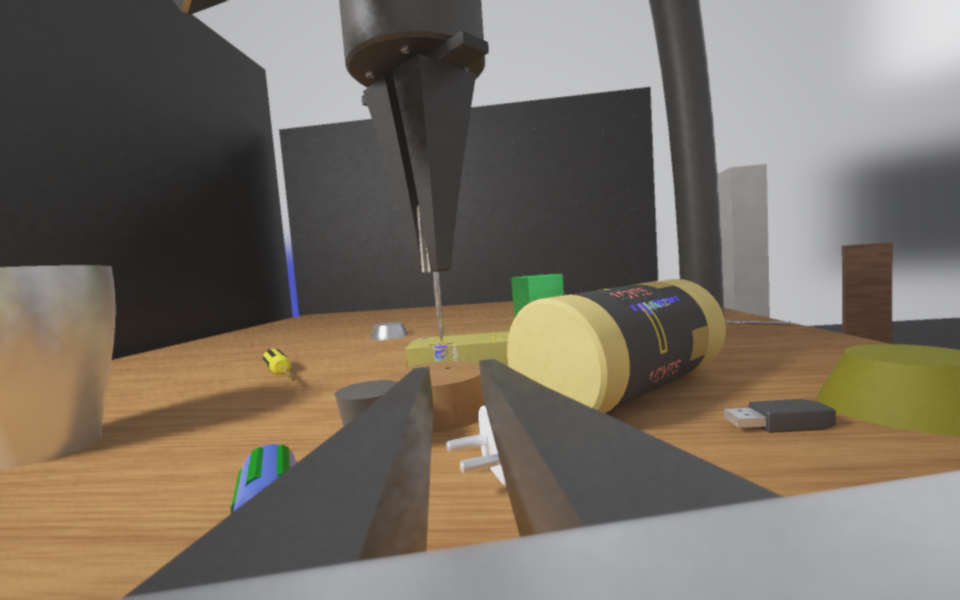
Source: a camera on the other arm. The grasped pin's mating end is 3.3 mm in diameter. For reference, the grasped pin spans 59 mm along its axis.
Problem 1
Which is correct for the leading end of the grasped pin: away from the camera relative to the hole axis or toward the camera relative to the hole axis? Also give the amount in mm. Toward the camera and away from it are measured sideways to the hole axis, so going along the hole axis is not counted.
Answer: Unclear from this view: somewhere between 6 mm toward and 5 mm away. I'd look again from closer, or from another side.
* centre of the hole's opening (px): (448, 368)
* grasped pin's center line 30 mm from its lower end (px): (437, 290)
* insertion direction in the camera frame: [0.07, 0.99, 0.08]
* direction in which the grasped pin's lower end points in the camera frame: [0.09, 1.00, 0.02]
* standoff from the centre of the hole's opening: 16 mm
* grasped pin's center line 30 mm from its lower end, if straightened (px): (437, 290)
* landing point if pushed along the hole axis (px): (444, 369)
